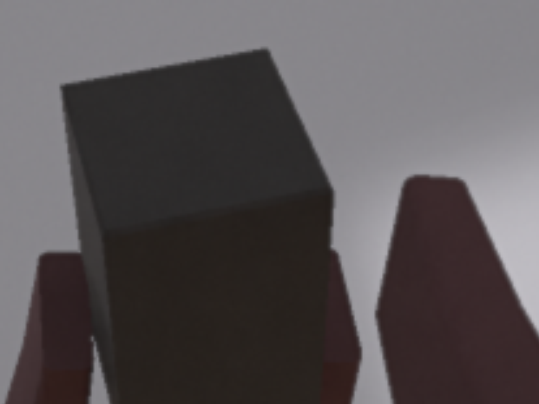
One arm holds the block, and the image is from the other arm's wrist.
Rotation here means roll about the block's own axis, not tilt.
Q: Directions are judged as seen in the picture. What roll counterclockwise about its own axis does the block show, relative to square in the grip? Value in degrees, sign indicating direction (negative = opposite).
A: 7.0
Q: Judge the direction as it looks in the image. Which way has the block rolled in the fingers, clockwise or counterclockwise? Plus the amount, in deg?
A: Counterclockwise, 7.0°
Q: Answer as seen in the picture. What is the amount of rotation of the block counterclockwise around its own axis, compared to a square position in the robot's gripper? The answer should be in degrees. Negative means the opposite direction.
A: 7.0
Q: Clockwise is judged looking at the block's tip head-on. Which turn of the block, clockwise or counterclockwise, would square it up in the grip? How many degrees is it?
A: Clockwise, 7.0°
